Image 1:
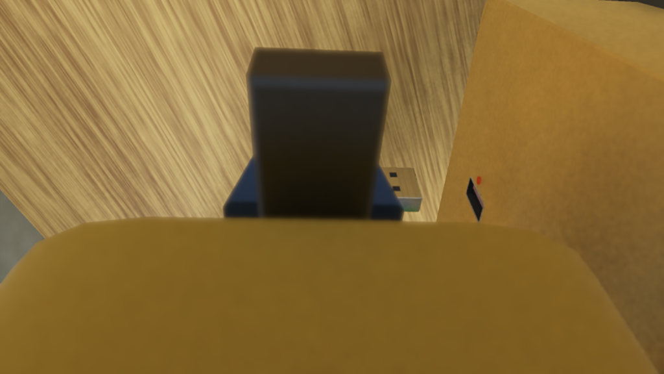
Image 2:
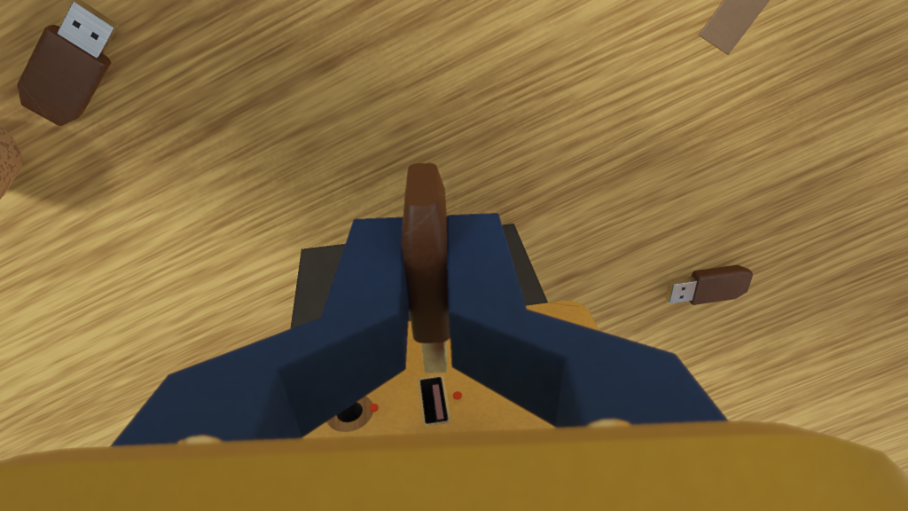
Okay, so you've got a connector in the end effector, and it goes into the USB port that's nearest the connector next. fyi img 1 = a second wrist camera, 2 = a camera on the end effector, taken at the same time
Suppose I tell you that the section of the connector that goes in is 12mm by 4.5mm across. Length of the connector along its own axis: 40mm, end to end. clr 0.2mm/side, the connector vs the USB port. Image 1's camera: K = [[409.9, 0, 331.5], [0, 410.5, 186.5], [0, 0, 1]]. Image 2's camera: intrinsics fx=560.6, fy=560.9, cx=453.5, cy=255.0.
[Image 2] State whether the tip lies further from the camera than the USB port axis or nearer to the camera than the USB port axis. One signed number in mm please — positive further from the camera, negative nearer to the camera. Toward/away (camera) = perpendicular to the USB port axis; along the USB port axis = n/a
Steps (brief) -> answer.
Image 2: tip at (435, 350), USB port at (433, 399)
Image 1: tip at (416, 189), USB port at (474, 198)
Let g be the gap along the axis, d the offset away from image 2's camera, and s the offset to the right in image 2
s ≈ 1.5 mm
In image 2 it looks 9.7 mm out along the axis: 0.64 g + 0.77 d - 0.01 s = 9.7
In image 1 it looks 13.6 mm out along the axis: 0.95 g + 0.26 d - 0.19 s = 13.6
Solving: g = 14.4 mm, d = 0.6 mm
Answer: +0.6
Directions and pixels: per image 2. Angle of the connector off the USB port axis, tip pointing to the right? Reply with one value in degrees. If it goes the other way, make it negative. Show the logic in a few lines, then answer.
Tip at (435, 350)
30 mm back along its center line: (426, 234)
If it were straight, that would be at (424, 228)
The difference has a component of 1.3 px to the right
At about 5.77 px/mm, that's 1.3 / 5.77 = 0.2 mm
Its tail end leans asin(0.2 / 30) = 0° that way
Answer: 0
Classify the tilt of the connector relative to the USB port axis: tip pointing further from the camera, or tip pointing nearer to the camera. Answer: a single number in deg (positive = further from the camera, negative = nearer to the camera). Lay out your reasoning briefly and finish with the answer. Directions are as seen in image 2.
If it were straight, the connector would be seen about 45° from end-on
It's seen about 41° from end-on
Its tail end leans 45 - 41 = 4° nearer to the camera, so its tip points further from the camera
Answer: +4
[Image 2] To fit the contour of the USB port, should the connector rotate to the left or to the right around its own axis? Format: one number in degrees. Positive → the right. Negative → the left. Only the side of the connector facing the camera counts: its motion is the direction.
+7
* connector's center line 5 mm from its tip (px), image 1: (396, 188)
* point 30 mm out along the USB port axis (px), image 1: (352, 192)
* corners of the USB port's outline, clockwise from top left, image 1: (470, 177), (483, 205), (478, 222), (466, 193)
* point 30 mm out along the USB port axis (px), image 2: (422, 294)
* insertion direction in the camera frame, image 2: [0.05, 0.81, 0.58]
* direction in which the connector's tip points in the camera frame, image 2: [0.03, 0.77, 0.64]
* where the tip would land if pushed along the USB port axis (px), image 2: (440, 396)
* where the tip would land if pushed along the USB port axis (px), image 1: (475, 192)
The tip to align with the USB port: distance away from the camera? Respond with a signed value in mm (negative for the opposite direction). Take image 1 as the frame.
+0.4
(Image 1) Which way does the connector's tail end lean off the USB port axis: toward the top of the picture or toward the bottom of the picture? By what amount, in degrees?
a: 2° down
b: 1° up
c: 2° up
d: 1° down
a
